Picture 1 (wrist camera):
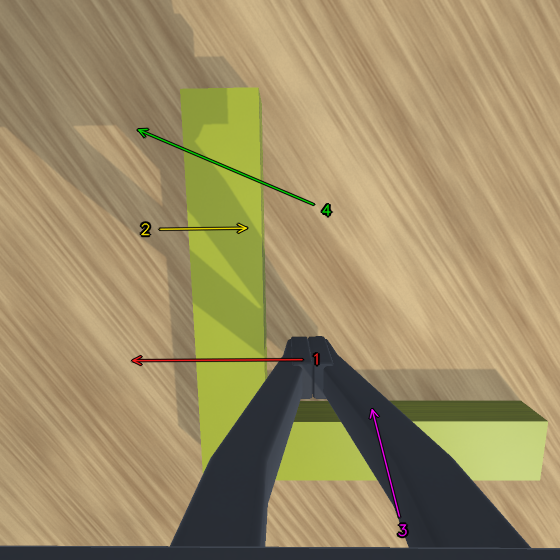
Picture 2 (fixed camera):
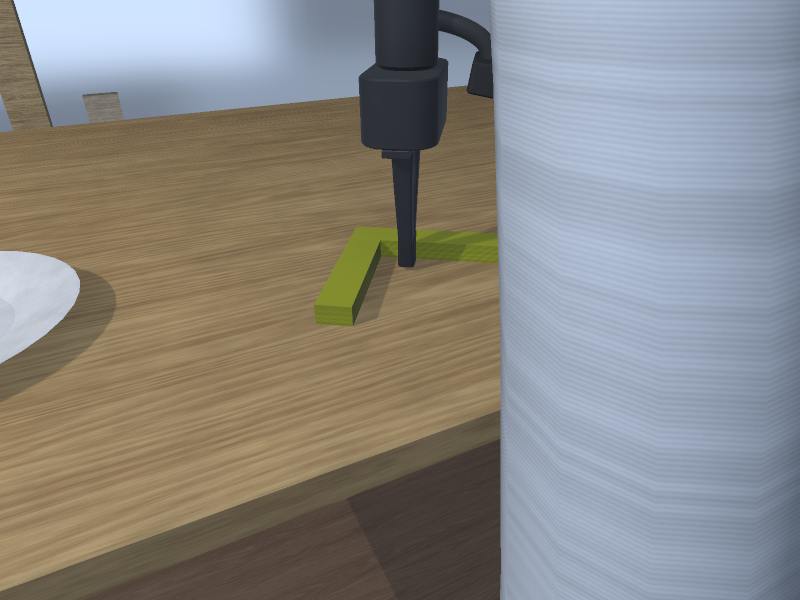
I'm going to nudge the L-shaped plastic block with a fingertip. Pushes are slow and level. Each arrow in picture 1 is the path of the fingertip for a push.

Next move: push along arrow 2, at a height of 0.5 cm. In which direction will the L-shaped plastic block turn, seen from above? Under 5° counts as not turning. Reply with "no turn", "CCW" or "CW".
CW
